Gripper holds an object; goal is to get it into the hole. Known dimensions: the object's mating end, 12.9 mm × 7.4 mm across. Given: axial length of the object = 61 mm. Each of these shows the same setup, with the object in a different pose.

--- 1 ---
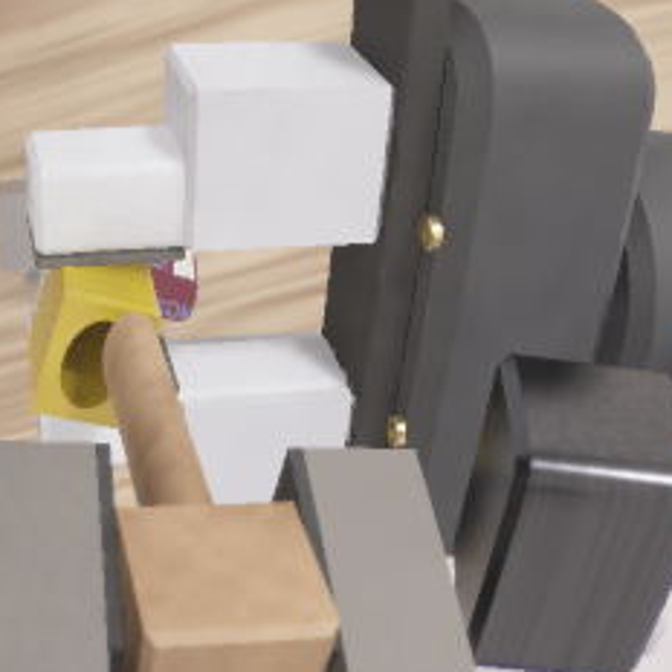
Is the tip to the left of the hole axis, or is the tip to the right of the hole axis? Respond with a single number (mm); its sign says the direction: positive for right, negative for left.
5
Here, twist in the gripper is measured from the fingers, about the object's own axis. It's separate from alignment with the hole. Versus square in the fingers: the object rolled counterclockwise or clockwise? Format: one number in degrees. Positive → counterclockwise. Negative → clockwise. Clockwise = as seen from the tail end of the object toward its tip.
0
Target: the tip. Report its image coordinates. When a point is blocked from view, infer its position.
[129, 351]
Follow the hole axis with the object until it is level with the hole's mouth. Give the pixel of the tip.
[127, 341]
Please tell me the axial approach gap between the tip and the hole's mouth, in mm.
2

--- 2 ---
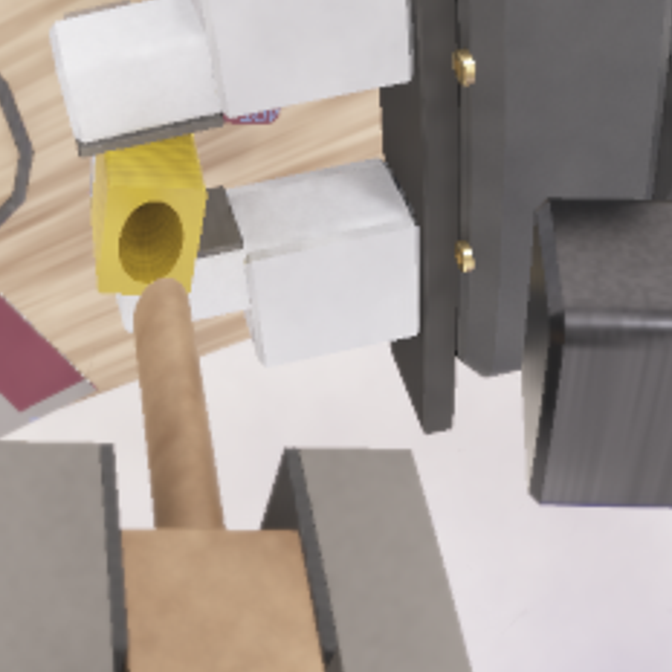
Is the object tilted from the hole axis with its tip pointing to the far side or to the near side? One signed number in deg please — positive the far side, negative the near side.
0
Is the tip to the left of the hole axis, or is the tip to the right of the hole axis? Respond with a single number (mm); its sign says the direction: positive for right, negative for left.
0
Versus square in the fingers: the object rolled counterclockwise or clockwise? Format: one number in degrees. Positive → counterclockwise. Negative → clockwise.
0
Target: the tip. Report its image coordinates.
[160, 312]
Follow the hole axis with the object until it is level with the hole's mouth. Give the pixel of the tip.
[150, 243]
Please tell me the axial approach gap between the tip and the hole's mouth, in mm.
15

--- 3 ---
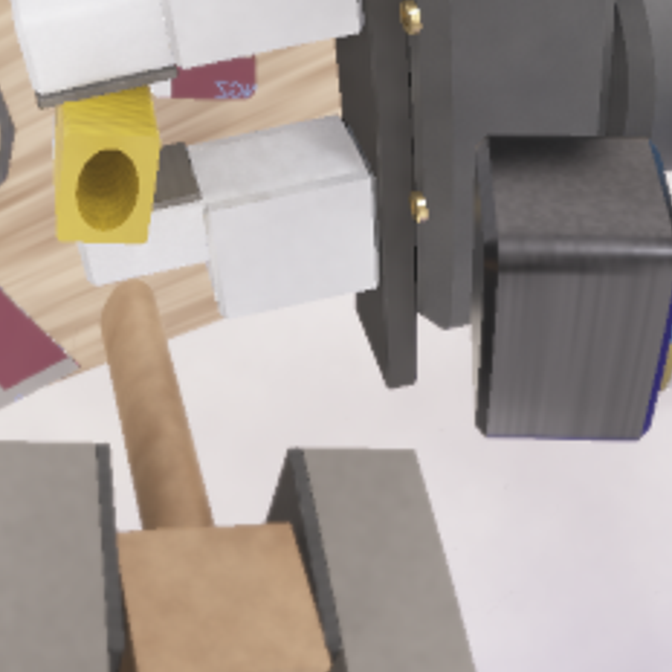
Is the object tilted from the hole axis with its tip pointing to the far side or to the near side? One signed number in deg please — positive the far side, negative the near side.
0
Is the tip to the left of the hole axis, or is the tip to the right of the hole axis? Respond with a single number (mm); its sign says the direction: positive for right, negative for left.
1
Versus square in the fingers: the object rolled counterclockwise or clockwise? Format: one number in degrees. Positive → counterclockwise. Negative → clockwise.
0
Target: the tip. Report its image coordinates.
[128, 315]
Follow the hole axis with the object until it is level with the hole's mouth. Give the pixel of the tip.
[115, 206]
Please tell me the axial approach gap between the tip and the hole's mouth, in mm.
24

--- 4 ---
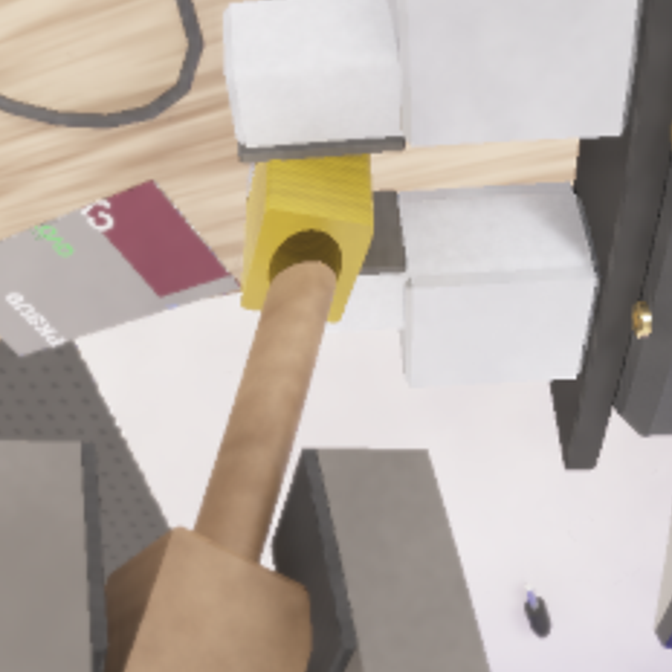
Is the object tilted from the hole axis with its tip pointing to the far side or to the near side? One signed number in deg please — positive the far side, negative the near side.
-2
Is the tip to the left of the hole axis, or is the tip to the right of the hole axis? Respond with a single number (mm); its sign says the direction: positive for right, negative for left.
0
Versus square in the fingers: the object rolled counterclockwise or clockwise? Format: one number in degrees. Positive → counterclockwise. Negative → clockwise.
-16
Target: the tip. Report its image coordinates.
[301, 286]
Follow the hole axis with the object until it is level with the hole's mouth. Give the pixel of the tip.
[302, 280]
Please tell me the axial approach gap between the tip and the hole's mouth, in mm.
1

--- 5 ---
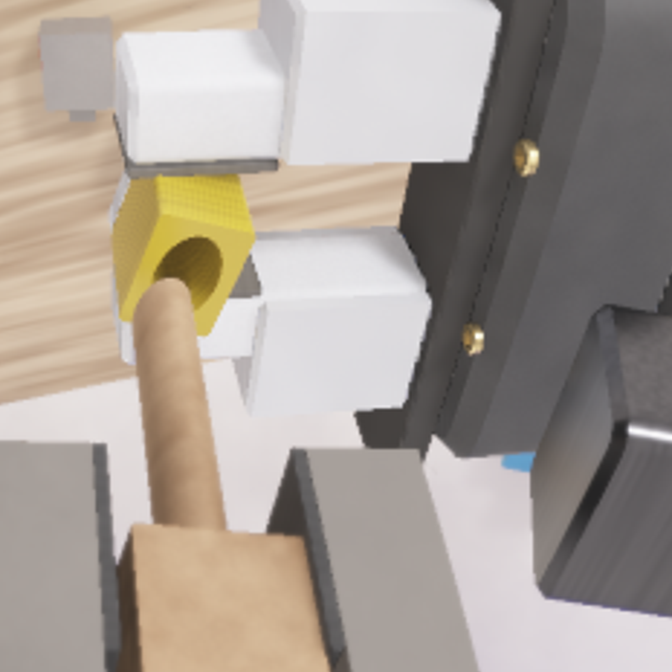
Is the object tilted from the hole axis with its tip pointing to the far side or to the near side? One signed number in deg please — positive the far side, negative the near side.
0
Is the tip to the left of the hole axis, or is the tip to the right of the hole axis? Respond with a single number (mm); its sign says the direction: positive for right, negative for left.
-4
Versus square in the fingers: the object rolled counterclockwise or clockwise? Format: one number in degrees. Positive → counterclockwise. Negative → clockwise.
-6
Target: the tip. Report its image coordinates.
[160, 312]
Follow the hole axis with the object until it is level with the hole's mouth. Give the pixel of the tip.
[155, 278]
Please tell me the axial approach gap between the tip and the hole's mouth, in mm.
7

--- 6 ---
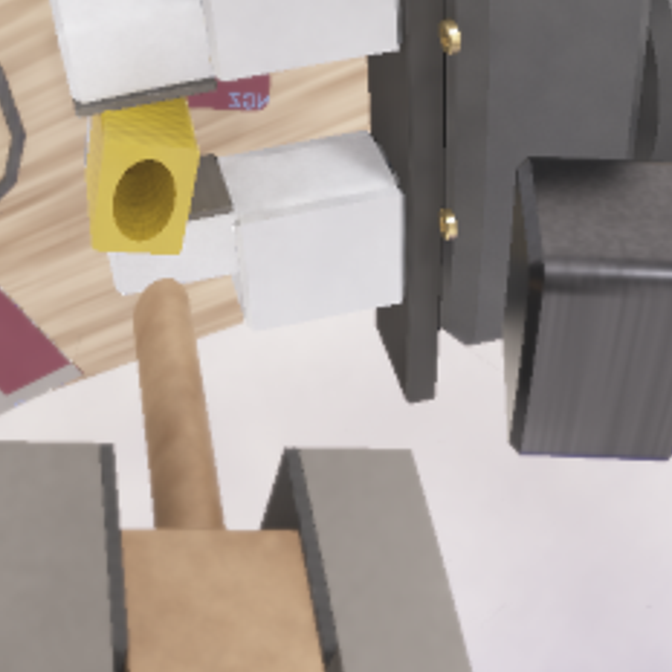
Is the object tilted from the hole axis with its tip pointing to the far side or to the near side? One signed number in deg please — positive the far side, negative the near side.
0
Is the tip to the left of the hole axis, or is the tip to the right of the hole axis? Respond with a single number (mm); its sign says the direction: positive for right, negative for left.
0
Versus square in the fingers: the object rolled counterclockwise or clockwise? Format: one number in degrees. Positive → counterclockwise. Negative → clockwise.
0
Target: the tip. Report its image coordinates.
[160, 312]
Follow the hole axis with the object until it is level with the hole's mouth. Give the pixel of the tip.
[146, 209]
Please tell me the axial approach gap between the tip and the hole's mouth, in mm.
23

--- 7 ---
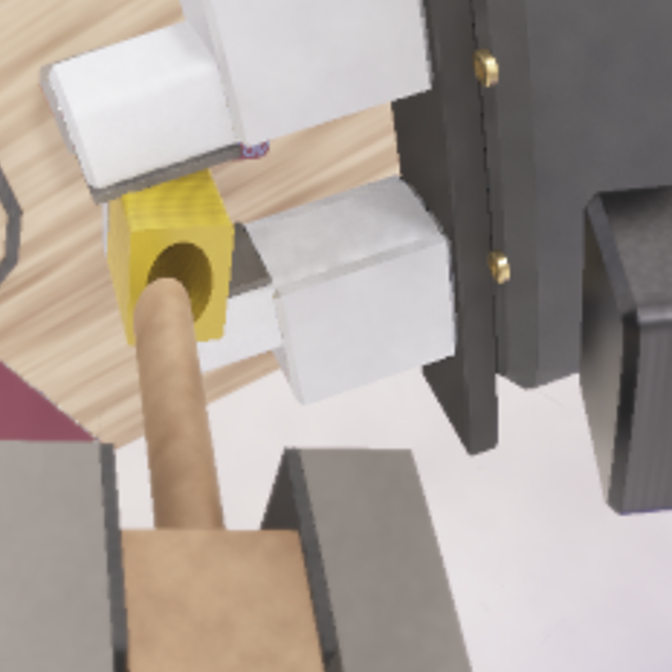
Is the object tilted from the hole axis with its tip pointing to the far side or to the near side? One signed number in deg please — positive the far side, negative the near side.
-2
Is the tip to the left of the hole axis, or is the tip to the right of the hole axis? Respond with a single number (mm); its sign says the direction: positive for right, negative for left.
-3
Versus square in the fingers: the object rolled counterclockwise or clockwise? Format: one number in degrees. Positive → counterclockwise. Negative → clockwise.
0
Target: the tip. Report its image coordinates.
[160, 312]
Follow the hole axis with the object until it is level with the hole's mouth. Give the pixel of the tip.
[156, 296]
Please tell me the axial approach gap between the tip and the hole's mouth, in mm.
3

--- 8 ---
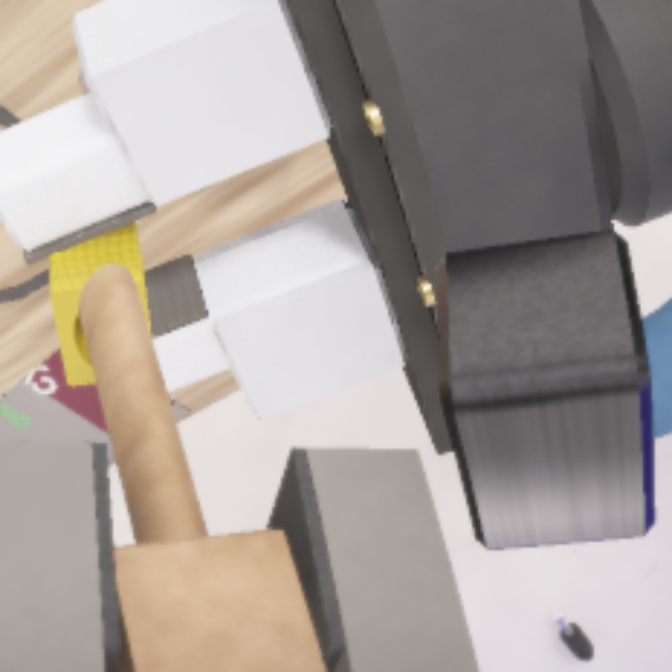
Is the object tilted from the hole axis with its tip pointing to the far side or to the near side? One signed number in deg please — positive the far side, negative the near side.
-6
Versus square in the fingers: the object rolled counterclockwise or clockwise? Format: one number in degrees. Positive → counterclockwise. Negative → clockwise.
0
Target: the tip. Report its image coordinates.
[106, 296]
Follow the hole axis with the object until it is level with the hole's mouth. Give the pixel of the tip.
[100, 236]
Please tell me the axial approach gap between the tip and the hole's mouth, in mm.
13
